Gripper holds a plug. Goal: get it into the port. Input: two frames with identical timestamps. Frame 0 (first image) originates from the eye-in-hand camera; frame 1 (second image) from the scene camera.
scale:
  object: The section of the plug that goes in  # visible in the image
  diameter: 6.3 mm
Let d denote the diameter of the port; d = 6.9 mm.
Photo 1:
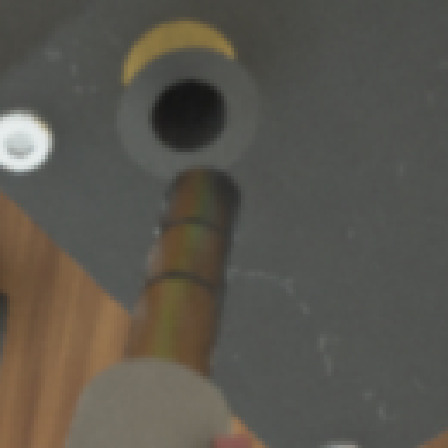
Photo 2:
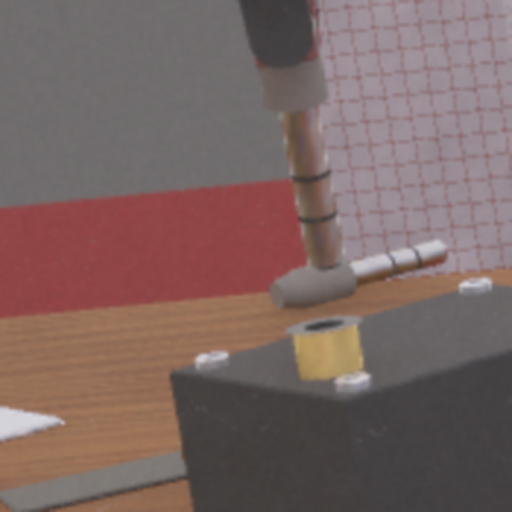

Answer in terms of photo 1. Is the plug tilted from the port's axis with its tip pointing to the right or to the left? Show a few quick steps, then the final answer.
Tip at [204, 195]
30 mm back along its center line: [154, 422]
If it were straight, that would be at [256, 420]
The difference has a component of 99.8 px to the left
At about 15.14 px/mm, that's 99.8 / 15.14 = 6.6 mm
Its back end leans asin(6.6 / 30) = 13° that way, so its tip points to the right
Answer: right
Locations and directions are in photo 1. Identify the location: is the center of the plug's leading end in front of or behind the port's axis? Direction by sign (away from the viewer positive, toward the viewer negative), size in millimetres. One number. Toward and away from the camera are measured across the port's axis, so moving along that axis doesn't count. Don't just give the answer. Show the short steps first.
Photo 1: tip at [204, 195], port at [188, 116]
Photo 2: tip at [327, 264], port at [324, 325]
Let g be the gap along the axis, d the offset away from photo 1's camera, and s the offset to the right in photo 1
s ≈ -0.2 mm
In photo 1 it looks 6.5 mm out along the axis: 0.45 g + 0.89 d = 6.5
In photo 2 it looks 10.0 mm out along the axis: 0.98 g + 0.02 d + 0.19 s = 10.0
Solving: g = 10.2 mm, d = 2.1 mm
Answer: 2.1
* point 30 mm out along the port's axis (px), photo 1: [232, 307]
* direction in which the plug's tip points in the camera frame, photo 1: [0.19, -0.67, 0.72]
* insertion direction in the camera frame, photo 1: [-0.03, -0.66, 0.75]
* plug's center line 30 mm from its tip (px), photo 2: [296, 100]
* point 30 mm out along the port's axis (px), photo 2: [295, 151]
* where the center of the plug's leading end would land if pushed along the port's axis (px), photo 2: [337, 323]
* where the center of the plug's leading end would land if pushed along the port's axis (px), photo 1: [191, 138]
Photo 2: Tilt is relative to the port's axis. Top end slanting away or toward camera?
toward
